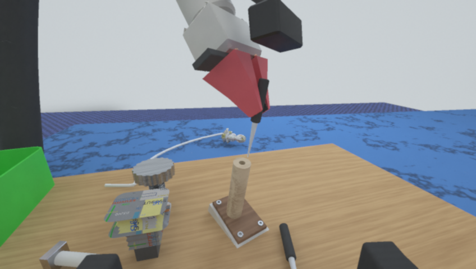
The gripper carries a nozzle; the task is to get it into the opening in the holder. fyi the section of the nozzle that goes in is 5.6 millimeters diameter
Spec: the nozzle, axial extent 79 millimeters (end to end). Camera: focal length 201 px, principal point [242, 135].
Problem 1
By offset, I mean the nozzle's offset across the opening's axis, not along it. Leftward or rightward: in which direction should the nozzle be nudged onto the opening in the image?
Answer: Leftward
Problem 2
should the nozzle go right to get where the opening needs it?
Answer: no
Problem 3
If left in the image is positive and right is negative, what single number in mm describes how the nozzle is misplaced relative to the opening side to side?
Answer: -4.5 mm
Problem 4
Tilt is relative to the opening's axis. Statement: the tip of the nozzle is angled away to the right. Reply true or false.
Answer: false
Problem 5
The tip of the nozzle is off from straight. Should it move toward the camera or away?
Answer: away
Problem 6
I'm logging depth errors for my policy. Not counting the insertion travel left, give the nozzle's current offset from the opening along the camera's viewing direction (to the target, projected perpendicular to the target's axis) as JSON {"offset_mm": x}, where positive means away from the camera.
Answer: {"offset_mm": 10.9}
